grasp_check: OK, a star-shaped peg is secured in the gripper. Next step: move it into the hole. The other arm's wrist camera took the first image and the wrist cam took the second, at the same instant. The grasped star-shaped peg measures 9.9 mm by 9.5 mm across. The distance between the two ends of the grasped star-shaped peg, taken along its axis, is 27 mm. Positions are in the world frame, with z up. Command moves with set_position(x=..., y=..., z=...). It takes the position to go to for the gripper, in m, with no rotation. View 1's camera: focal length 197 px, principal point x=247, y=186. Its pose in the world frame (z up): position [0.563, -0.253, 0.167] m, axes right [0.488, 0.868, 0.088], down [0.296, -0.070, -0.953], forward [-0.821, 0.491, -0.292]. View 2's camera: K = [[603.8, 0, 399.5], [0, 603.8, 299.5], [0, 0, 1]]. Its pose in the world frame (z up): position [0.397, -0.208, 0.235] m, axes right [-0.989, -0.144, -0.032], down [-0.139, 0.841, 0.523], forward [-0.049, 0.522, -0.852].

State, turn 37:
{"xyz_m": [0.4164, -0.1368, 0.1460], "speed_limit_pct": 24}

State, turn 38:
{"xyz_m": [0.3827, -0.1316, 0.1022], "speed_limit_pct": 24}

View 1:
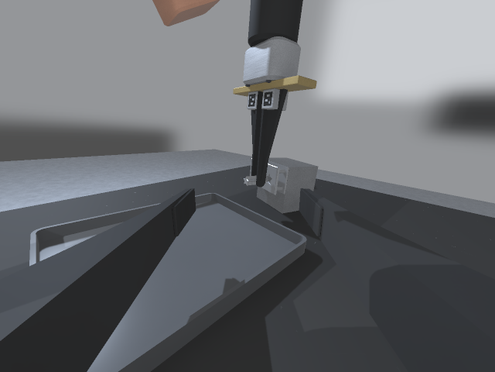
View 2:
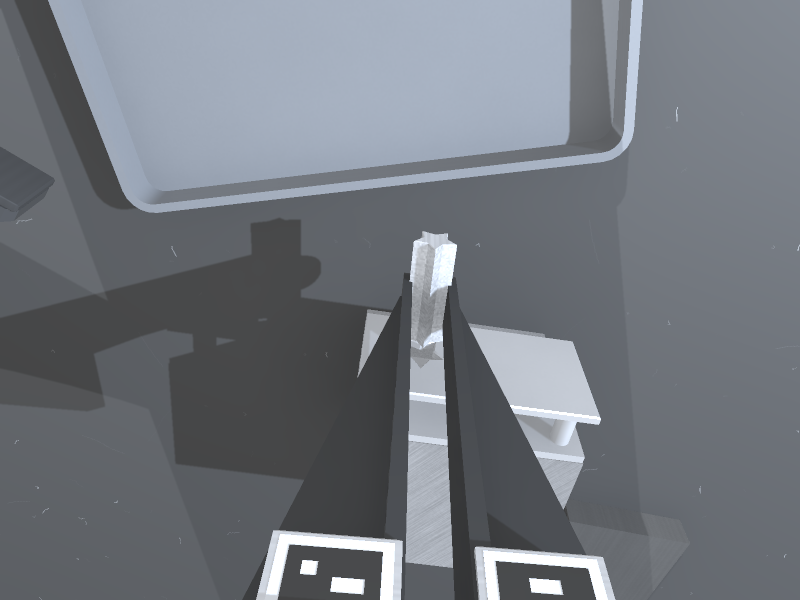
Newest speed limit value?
24%
